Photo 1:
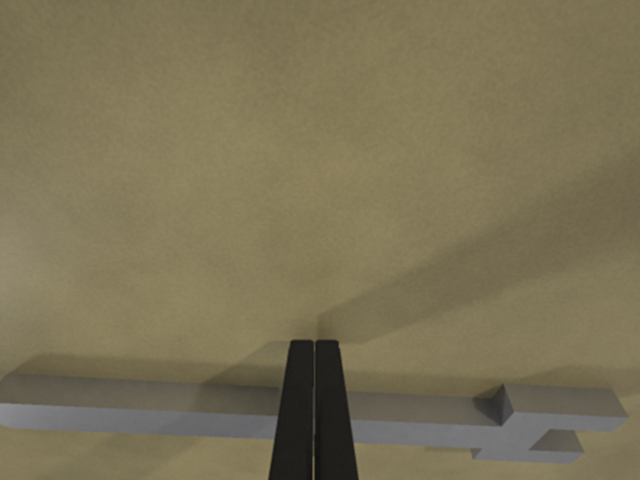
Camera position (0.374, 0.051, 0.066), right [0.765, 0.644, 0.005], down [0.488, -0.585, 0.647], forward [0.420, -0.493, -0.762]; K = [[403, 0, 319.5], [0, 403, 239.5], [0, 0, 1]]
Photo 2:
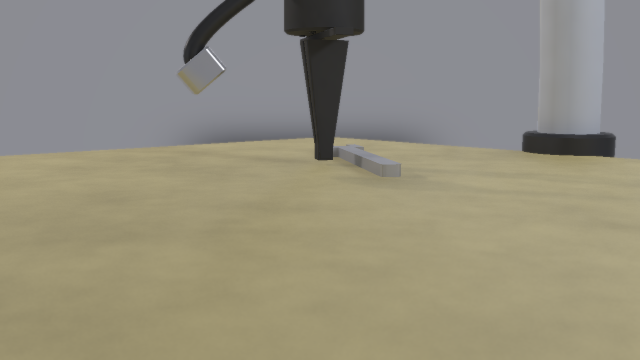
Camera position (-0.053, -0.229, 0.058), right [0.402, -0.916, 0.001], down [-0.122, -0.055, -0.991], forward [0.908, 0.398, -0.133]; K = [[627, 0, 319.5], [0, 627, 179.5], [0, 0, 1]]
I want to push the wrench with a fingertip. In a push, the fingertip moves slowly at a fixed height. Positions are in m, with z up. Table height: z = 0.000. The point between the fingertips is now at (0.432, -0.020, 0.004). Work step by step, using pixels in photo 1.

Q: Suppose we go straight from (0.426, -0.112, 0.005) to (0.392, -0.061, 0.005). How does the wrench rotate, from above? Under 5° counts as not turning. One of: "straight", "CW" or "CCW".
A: Center of mass: (339, 416)
Path: (143, 459) to (103, 367)
Looking along the push, its line passes 0.067 m left of the center of mass.
Pushing on the left turns it clockwise.
Answer: CW
